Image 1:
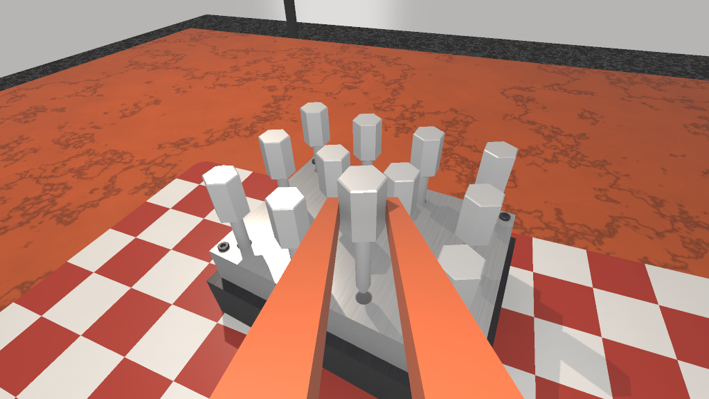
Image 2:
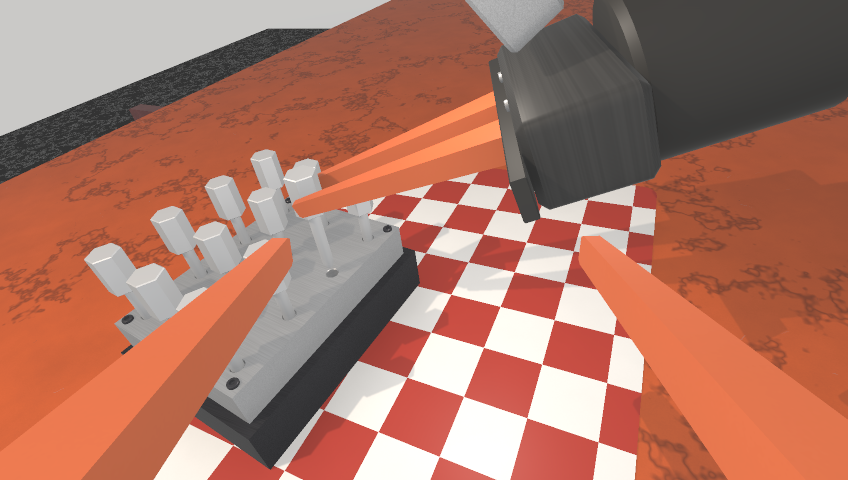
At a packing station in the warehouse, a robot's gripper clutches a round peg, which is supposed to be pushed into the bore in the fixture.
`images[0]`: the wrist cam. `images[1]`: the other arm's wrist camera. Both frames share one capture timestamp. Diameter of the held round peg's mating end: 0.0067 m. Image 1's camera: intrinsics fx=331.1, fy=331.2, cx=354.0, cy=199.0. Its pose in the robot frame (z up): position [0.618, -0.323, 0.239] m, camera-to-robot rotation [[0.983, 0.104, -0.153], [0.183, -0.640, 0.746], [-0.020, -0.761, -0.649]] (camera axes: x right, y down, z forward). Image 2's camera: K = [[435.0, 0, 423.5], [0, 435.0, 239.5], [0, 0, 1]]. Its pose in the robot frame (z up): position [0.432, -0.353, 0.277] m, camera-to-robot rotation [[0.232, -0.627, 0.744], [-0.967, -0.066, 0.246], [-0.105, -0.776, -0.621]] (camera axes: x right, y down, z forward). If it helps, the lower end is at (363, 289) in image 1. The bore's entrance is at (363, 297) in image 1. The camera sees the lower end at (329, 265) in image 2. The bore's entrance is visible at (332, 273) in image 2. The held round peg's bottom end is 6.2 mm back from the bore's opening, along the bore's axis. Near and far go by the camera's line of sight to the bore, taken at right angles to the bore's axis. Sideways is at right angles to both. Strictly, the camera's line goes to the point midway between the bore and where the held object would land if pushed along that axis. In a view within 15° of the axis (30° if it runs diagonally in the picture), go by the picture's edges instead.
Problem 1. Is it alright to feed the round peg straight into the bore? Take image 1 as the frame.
Yes. It's lined up and straight, so guide it straight in.
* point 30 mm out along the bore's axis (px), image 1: (363, 255)
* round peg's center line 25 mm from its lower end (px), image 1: (362, 253)
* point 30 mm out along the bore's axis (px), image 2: (319, 234)
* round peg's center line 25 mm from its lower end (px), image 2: (318, 232)
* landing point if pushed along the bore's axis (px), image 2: (332, 273)
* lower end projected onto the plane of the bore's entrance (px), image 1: (363, 297)
